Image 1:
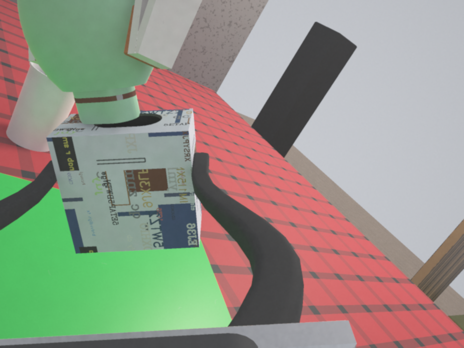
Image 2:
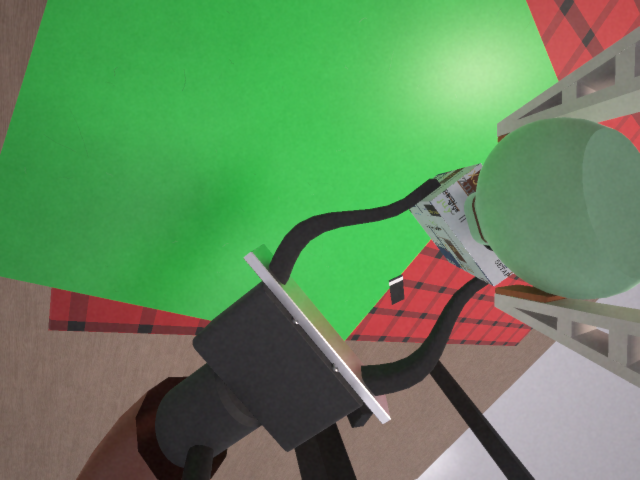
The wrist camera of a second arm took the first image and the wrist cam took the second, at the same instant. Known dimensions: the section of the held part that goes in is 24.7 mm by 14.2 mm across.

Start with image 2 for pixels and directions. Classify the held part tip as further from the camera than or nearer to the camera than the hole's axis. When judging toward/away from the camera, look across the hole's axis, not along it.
Nearer
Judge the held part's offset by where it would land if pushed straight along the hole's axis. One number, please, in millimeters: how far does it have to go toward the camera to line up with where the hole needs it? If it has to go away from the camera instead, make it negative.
-6 mm
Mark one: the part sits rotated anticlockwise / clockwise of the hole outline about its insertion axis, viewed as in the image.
clockwise
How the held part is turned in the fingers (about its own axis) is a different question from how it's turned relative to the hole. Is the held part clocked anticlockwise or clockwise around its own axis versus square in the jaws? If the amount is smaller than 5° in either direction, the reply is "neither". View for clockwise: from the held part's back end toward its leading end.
Anticlockwise
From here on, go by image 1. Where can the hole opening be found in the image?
[128, 120]
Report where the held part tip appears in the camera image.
[110, 119]
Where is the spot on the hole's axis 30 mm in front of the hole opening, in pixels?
[115, 41]
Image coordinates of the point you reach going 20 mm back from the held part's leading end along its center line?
[98, 66]
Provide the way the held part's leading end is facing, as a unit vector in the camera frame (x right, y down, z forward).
[0.12, 0.92, 0.36]
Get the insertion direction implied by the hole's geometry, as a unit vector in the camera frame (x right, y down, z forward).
[0.04, 0.90, 0.44]
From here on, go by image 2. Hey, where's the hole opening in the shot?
[491, 225]
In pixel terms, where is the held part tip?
[481, 218]
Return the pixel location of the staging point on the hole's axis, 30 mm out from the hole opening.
[540, 232]
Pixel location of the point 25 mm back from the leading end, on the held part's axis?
[520, 214]
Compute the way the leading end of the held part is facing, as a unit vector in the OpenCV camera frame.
[0.04, -0.02, 1.00]
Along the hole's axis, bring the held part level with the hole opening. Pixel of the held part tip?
[480, 218]
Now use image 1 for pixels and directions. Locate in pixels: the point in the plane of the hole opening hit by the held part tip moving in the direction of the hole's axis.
[111, 122]
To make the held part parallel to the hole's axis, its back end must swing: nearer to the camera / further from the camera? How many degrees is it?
6° nearer
